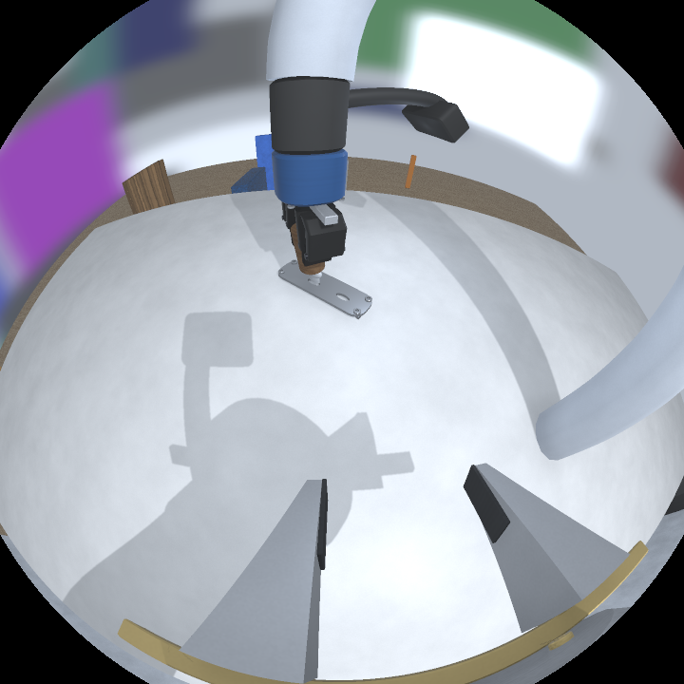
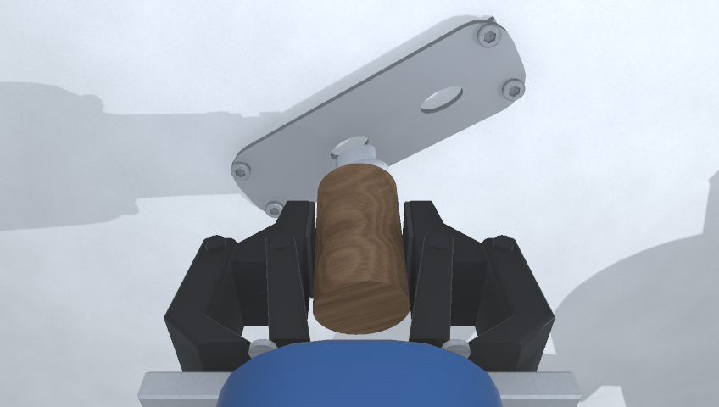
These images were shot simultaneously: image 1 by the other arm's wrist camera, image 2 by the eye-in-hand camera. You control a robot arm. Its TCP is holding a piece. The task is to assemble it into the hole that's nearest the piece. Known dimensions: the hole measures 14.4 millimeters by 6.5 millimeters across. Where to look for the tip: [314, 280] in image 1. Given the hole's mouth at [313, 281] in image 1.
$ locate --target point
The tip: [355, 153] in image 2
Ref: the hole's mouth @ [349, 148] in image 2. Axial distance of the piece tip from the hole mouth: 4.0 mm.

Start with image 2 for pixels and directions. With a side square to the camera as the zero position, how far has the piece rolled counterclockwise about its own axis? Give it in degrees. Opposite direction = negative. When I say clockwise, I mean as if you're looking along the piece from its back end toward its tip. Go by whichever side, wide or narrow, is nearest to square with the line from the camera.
22.6
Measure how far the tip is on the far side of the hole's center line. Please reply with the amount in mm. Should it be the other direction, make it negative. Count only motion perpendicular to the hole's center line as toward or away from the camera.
-0.3
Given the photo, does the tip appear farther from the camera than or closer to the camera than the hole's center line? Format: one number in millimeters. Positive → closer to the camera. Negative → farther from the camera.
0.3
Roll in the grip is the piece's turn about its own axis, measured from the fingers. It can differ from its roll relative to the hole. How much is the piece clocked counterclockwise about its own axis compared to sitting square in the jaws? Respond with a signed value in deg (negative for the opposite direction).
24.0
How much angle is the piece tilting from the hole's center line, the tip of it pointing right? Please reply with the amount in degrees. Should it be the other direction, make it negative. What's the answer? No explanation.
-2.1
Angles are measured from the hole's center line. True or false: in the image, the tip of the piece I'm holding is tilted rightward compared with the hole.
False
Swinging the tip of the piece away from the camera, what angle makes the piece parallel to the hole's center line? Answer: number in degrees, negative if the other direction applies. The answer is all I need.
7.4
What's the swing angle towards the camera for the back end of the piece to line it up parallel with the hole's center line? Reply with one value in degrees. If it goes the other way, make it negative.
7.4
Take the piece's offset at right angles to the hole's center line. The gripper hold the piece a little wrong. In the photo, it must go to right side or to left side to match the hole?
Left side
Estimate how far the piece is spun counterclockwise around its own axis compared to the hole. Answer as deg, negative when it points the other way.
-6.9
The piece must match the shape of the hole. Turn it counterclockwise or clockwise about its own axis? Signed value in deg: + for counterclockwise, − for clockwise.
6.9
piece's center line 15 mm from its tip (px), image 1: [312, 268]
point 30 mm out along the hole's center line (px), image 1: [313, 257]
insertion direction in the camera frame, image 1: [-0.06, 0.57, 0.82]
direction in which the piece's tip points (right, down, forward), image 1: [0.04, 0.50, 0.87]
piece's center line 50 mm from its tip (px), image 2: [360, 275]
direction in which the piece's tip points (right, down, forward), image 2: [-0.03, -0.70, 0.71]
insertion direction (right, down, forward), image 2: [0.00, -0.60, 0.80]
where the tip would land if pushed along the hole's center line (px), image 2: [355, 147]
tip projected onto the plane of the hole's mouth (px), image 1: [314, 283]
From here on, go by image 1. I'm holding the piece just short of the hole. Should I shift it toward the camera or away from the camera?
I should shift it away from the camera.
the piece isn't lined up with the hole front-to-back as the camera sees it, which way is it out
forward, toward the camera
